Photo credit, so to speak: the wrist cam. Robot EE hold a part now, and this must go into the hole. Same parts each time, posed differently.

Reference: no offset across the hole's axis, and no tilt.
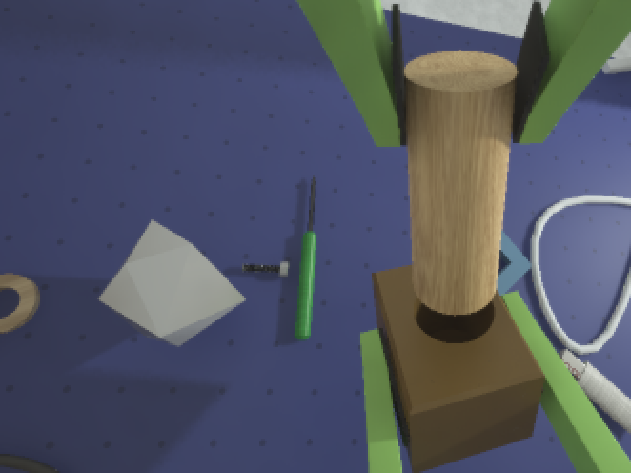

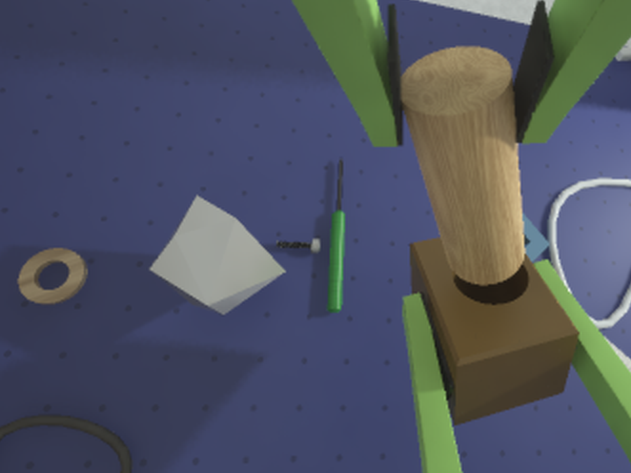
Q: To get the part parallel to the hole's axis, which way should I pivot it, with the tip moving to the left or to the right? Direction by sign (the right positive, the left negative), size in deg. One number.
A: -8
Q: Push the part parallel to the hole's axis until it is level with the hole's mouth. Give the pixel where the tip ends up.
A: [482, 277]

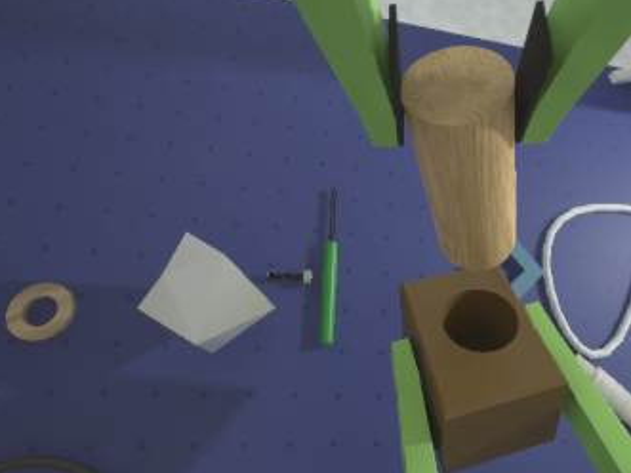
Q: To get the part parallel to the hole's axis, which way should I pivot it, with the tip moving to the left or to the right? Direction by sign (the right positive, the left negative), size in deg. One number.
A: -5
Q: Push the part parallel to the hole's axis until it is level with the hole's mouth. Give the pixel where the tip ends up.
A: [473, 288]

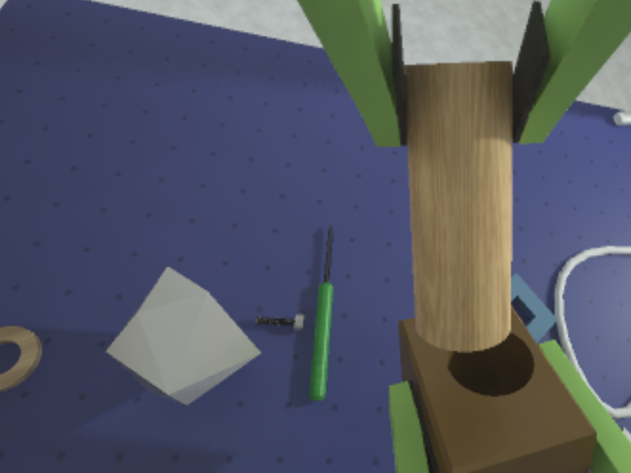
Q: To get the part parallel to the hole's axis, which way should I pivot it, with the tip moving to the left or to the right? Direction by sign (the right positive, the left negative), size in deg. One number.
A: -2
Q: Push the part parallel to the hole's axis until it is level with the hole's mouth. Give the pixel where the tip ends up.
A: [461, 375]

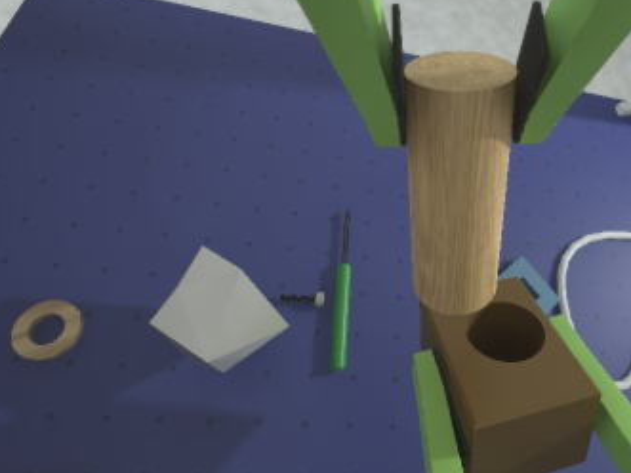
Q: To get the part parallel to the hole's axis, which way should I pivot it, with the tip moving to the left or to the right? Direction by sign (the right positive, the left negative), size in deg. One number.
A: 1
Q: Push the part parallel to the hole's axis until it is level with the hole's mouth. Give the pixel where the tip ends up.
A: [453, 333]

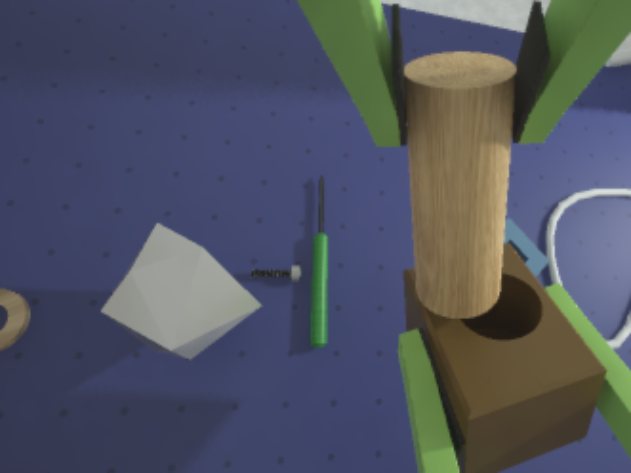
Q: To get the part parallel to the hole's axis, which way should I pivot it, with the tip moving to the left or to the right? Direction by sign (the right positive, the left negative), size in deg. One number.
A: -1
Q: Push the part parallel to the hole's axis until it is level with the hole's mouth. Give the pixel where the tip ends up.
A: [457, 294]

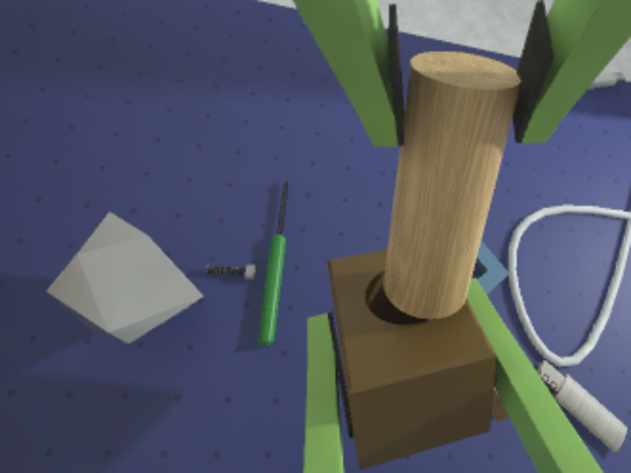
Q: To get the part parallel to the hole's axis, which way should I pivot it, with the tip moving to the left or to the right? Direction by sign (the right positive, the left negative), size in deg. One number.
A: 9
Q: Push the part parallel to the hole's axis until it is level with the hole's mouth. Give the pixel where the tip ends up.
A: [425, 295]

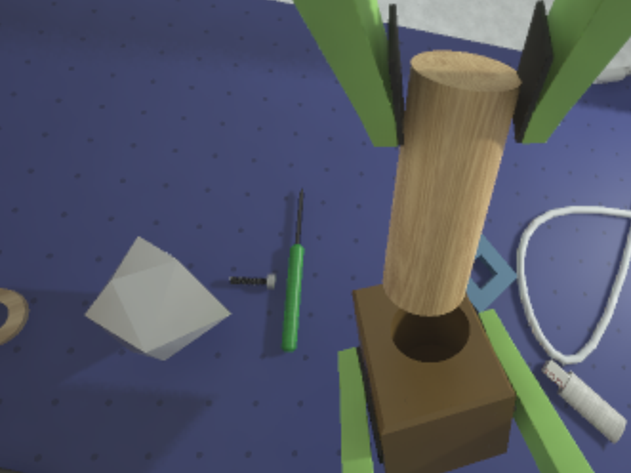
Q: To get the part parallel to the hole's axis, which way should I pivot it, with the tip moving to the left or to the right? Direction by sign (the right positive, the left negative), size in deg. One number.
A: 9
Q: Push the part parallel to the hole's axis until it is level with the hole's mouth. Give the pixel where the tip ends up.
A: [425, 326]
